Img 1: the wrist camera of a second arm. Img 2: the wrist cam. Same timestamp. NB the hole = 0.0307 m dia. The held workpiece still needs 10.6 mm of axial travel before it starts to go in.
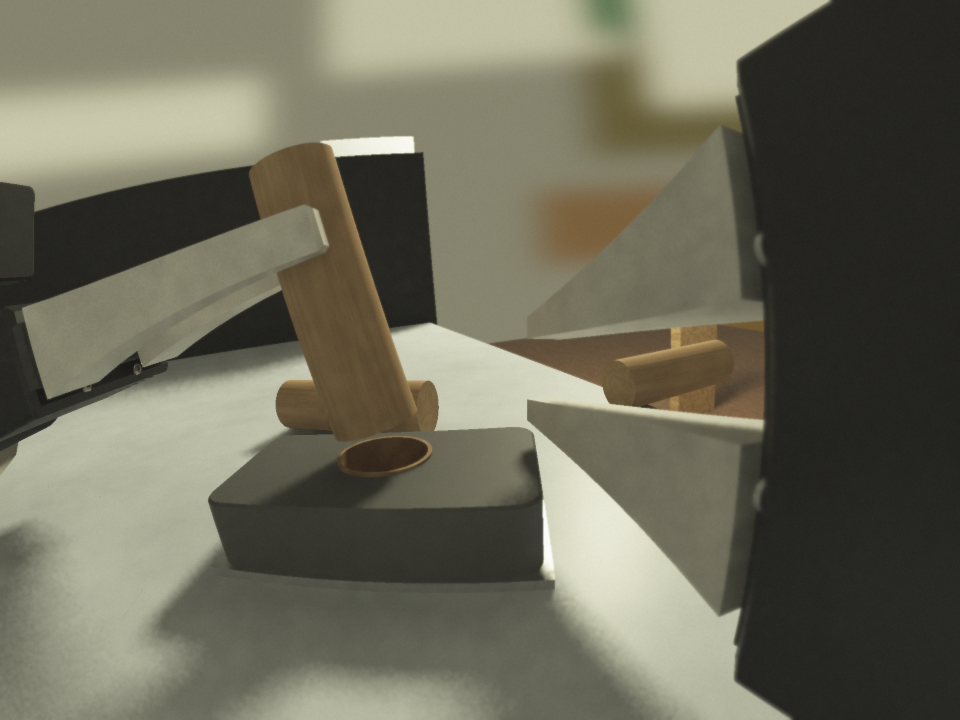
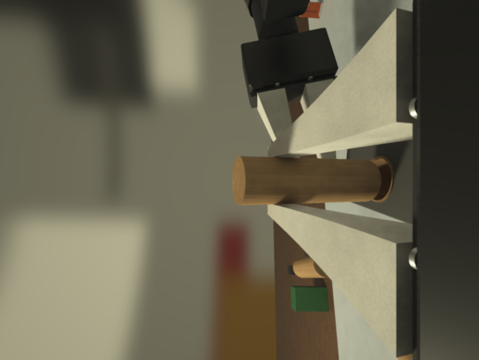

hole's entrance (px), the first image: [384, 453]
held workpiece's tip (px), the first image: [375, 423]
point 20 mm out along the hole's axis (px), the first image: [376, 397]
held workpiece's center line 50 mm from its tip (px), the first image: [326, 282]
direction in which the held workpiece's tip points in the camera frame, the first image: [0.30, 0.94, 0.18]
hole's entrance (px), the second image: [377, 179]
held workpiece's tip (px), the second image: [364, 180]
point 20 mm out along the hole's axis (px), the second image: [350, 178]
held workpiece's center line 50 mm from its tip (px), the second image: [302, 180]
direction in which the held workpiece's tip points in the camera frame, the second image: [0.96, 0.00, 0.28]
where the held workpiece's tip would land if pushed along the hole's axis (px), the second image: [378, 181]
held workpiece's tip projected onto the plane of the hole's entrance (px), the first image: [380, 451]
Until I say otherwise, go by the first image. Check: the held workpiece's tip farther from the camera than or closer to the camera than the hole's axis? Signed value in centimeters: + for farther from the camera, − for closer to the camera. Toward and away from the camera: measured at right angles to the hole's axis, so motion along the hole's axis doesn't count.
0.17
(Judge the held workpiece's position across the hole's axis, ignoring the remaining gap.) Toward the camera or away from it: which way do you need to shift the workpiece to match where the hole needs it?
Toward
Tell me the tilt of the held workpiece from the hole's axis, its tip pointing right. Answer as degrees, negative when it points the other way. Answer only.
12
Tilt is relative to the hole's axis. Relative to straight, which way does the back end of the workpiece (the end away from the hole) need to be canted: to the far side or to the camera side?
Camera side
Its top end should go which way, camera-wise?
Toward the camera.
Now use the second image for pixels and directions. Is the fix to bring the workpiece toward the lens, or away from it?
Away from the lens, 1.6 mm.
